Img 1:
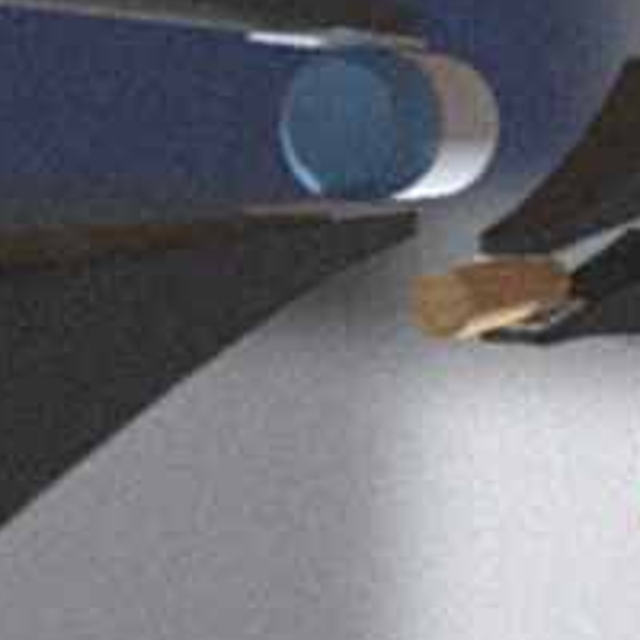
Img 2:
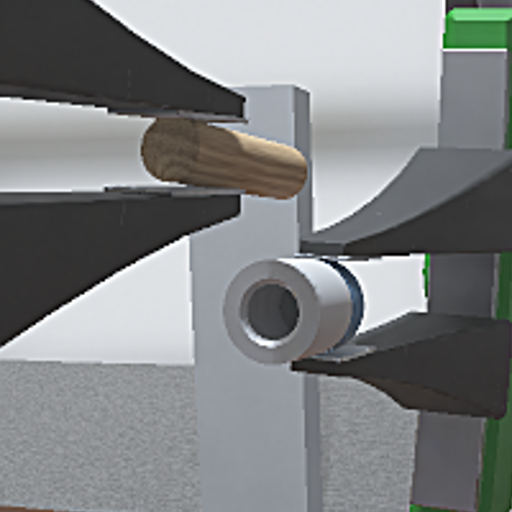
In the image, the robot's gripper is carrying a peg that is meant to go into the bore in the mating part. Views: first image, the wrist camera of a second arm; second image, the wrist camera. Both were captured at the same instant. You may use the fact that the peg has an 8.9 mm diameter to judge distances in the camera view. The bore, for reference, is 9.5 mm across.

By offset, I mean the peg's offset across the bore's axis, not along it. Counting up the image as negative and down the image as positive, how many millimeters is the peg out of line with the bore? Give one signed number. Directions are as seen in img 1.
+23 mm

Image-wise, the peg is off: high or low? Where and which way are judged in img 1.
Low
